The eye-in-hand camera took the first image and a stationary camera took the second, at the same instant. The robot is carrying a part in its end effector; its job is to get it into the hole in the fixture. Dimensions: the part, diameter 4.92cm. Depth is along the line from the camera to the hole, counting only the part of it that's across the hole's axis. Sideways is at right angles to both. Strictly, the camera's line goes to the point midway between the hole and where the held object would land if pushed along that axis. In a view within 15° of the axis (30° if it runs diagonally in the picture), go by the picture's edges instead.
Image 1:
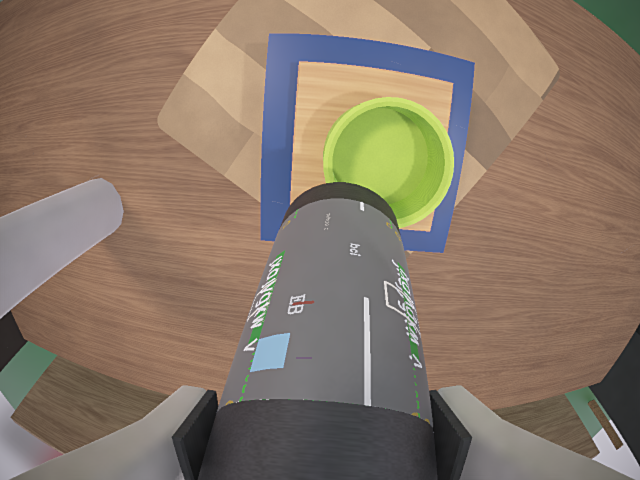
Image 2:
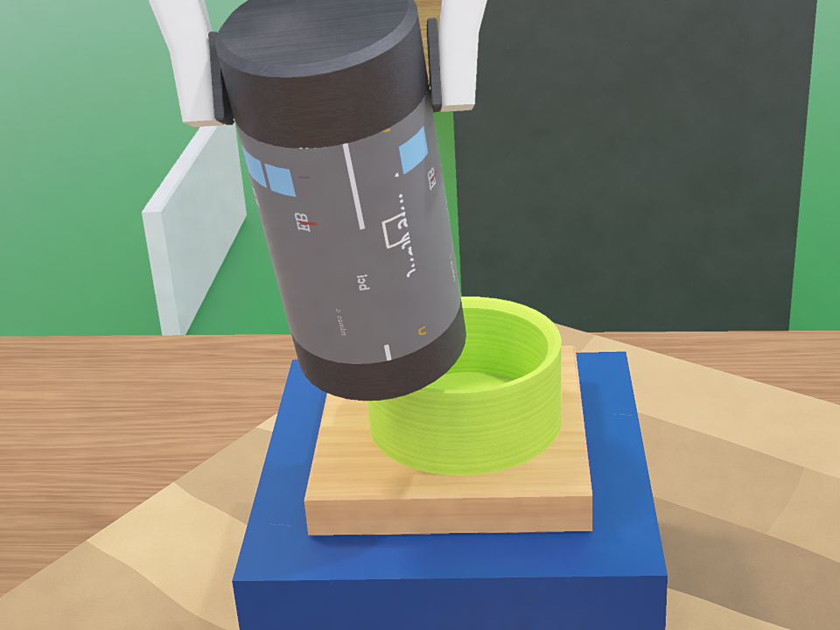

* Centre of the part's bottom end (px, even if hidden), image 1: (340, 233)
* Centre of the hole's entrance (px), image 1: (391, 165)
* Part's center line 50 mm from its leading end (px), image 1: (333, 328)
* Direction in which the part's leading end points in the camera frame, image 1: [0.09, -0.57, 0.81]
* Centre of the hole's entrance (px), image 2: (461, 342)
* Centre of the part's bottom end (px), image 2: (382, 346)
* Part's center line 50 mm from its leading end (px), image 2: (353, 205)
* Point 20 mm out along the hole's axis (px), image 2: (459, 284)
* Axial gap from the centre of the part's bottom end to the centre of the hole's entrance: 15.0 mm
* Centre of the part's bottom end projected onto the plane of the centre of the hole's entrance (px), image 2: (386, 391)
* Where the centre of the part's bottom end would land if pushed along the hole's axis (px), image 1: (338, 221)
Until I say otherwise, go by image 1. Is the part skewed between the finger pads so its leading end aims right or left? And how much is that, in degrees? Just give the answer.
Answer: Right, 5 deg
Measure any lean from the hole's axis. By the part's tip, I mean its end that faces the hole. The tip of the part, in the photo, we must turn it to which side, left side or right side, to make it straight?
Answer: left
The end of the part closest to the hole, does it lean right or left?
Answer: It leans right.
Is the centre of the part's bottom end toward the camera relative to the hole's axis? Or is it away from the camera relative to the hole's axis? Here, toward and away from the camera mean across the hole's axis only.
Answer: Away
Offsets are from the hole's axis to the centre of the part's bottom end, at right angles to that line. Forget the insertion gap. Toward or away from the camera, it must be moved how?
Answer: Toward the camera
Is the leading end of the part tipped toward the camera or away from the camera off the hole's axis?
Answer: Toward
